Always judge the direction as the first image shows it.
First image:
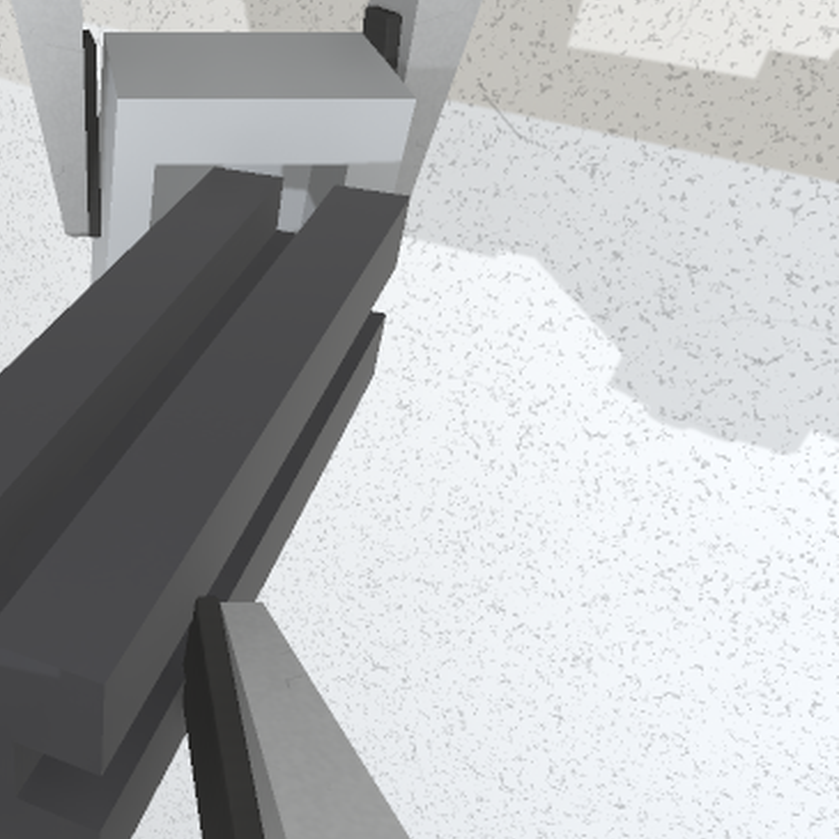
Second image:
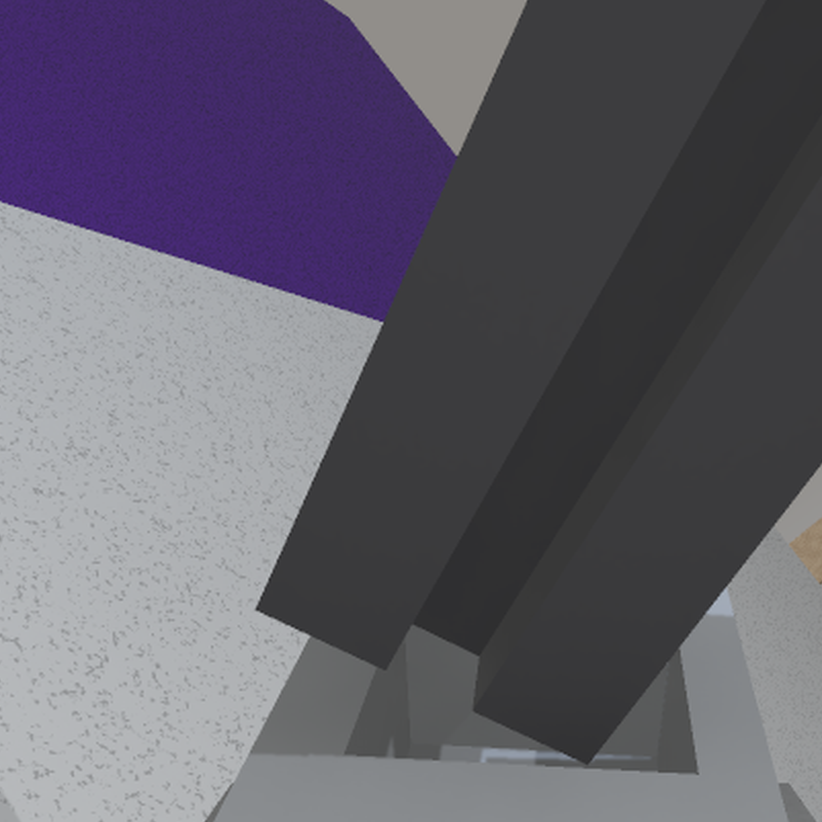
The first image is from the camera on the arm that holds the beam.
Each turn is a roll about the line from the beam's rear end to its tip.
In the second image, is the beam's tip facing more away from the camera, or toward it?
away
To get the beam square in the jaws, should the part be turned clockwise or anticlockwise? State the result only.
clockwise
